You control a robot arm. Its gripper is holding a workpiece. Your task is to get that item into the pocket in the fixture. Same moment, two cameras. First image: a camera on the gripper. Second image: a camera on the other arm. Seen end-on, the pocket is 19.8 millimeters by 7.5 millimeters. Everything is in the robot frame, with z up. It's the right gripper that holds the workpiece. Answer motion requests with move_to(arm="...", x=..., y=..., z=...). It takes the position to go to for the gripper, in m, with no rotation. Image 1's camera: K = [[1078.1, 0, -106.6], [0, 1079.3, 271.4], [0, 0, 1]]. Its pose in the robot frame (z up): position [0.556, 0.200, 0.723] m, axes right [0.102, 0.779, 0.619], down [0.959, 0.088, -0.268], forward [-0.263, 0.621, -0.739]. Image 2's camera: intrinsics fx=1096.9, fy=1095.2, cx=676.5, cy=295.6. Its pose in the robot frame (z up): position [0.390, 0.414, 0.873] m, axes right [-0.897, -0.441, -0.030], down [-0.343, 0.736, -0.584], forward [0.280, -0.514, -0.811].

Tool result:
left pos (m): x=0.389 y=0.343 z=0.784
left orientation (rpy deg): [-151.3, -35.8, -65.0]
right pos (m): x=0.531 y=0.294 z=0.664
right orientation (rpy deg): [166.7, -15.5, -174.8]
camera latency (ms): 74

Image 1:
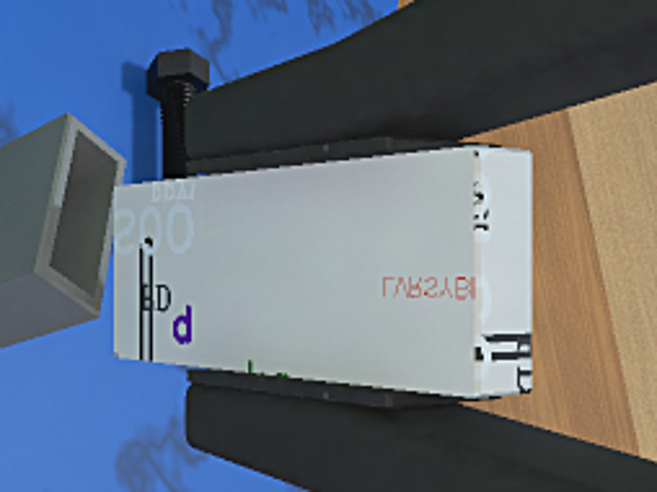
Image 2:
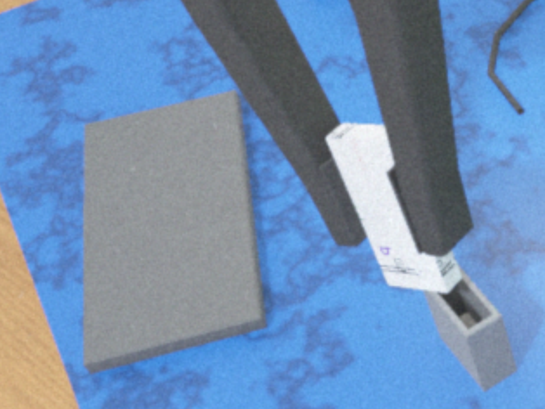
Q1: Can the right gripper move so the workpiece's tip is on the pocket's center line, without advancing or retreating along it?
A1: move_to(arm="right", x=0.523, y=0.292, z=0.664)
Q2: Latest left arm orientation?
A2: [-151.3, -35.8, -65.0]
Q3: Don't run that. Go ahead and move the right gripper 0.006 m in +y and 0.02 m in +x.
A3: move_to(arm="right", x=0.551, y=0.300, z=0.664)
